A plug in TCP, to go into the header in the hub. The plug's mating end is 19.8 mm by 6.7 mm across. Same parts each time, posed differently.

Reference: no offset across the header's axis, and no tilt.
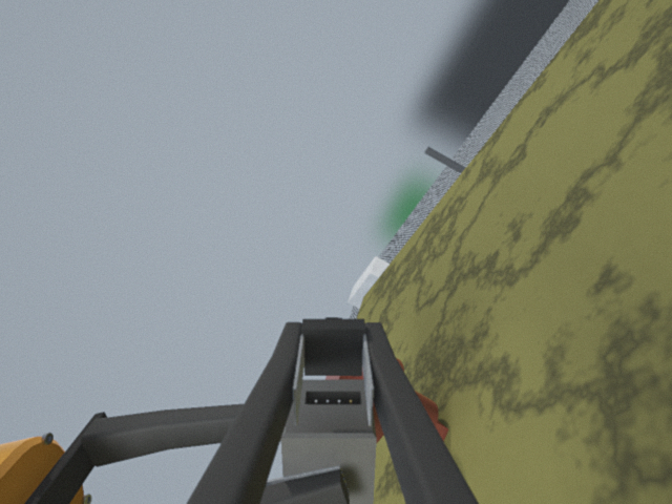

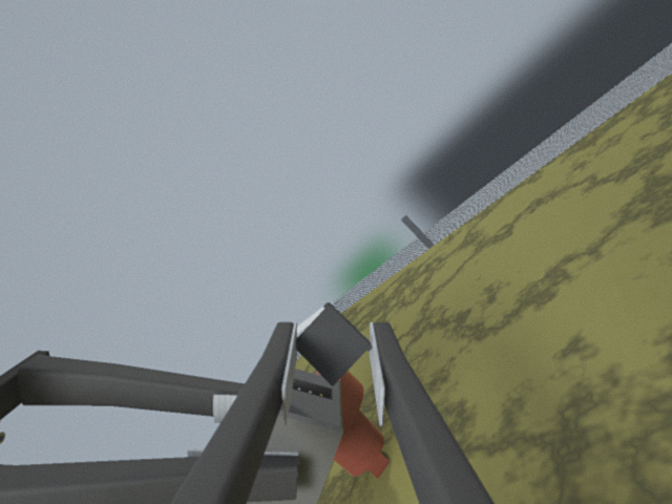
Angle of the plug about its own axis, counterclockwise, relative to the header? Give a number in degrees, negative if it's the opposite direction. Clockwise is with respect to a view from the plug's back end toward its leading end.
-18.5

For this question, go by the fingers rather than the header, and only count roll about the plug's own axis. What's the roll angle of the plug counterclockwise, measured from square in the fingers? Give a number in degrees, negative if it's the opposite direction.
-11.1

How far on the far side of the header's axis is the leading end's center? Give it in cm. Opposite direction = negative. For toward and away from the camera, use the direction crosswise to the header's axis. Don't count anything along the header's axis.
-0.53

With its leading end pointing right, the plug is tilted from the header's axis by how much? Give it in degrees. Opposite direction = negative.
-24.2
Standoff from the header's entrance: 1.24 cm

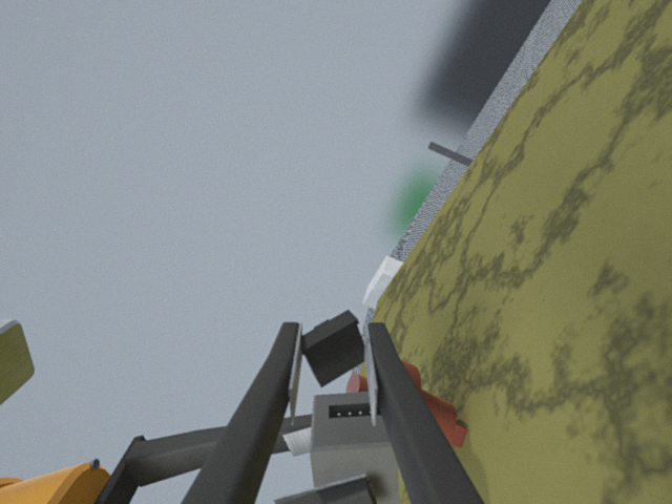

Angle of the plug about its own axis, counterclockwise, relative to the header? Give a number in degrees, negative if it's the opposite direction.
23.8

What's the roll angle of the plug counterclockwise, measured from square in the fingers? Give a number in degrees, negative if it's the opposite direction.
25.8

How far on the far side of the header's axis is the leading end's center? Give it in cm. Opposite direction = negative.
-0.55

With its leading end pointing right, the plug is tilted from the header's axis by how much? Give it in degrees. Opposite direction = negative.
13.0
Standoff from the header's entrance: 2.36 cm

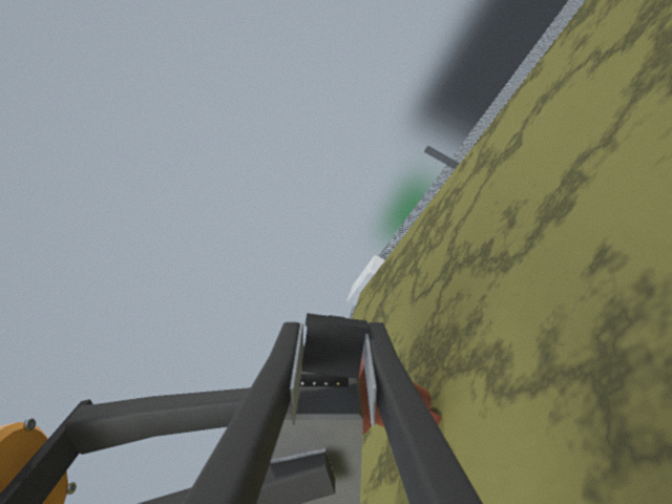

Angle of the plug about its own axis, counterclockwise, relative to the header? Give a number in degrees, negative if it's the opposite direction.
0.0

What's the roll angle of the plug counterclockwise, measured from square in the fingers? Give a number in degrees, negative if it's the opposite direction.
0.5

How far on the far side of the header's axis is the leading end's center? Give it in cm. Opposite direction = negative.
-0.04

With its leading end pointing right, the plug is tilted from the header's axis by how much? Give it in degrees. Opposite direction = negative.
-8.0
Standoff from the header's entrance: 0.41 cm

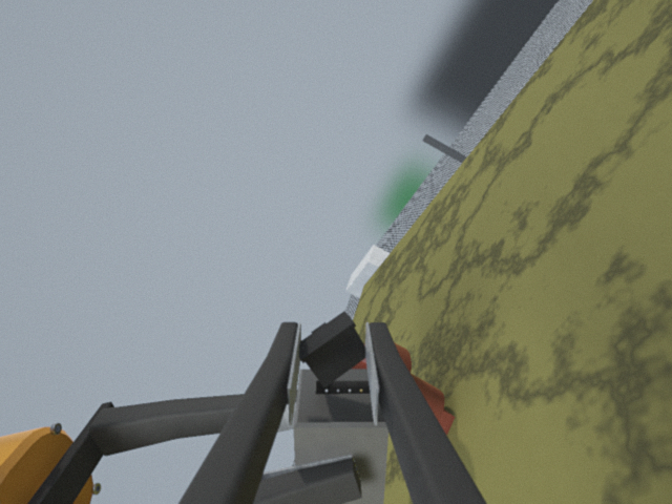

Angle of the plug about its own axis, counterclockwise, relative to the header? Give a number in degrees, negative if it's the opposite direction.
23.4

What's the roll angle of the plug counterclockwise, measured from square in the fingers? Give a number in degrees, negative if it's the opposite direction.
27.4

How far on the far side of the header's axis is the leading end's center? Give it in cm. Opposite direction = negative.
0.25

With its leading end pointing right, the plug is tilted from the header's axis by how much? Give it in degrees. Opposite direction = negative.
21.7
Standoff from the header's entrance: 0.75 cm

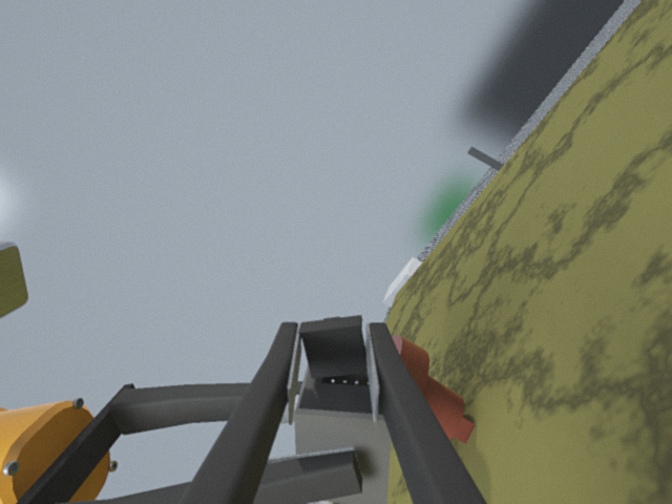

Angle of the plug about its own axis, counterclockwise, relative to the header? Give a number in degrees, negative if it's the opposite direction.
0.2

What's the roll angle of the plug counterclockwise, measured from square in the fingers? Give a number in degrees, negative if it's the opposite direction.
-5.6

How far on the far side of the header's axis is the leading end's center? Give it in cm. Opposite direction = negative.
0.04

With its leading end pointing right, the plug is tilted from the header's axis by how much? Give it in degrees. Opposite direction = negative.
11.1
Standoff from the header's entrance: 0.30 cm

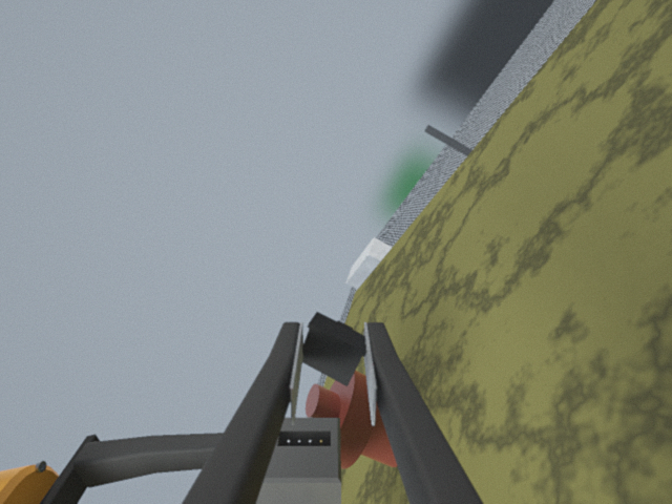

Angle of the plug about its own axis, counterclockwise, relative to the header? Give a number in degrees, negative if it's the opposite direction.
-20.1

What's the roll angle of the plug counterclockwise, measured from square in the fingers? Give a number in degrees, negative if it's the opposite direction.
-21.7

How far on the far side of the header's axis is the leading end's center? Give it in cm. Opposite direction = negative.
0.10

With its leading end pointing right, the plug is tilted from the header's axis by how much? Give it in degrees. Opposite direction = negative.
-15.8
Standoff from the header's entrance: 3.27 cm

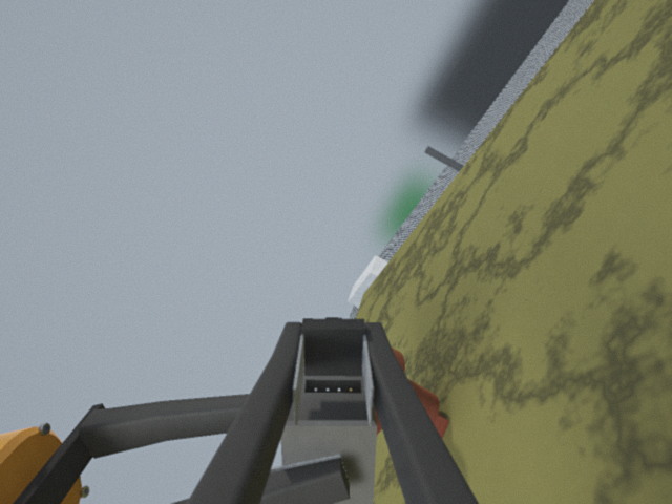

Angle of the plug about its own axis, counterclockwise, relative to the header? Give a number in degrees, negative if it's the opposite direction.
0.0

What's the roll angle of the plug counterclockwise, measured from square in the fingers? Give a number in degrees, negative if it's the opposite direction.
0.0

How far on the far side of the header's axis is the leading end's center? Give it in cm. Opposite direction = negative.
0.00

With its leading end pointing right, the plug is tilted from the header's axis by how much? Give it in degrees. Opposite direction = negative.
-0.1
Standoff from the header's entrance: 0.66 cm
